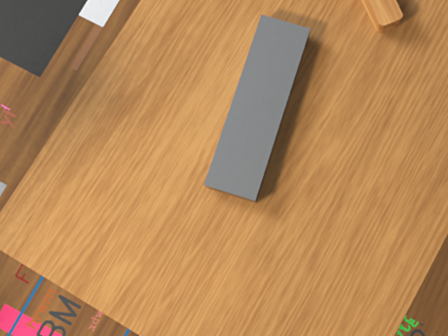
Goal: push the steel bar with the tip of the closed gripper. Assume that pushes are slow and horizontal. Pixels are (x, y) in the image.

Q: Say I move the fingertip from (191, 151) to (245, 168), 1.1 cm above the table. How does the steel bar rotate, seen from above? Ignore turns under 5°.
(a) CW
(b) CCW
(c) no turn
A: b

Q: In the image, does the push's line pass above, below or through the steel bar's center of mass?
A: Below it

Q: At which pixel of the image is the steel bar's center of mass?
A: (258, 107)
